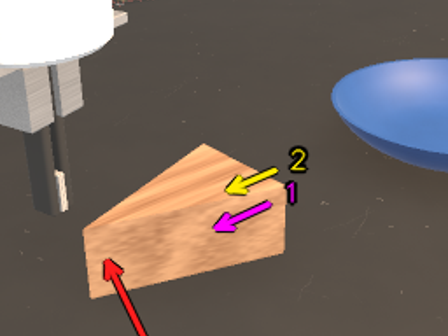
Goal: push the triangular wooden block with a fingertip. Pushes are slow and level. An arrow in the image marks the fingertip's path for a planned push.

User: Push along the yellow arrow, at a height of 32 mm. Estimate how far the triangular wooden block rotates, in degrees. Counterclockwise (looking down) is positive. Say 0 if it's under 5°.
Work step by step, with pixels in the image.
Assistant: The push goes from (275, 170) to (229, 190).
In the image, it goes mostly left.
The center of mass is at (195, 217). Projected to the push's height, it's at (194, 201).
The push's line passes through the center of mass.
Pushing left, through the center of mass, slides it with almost no turn.
Answer: 0
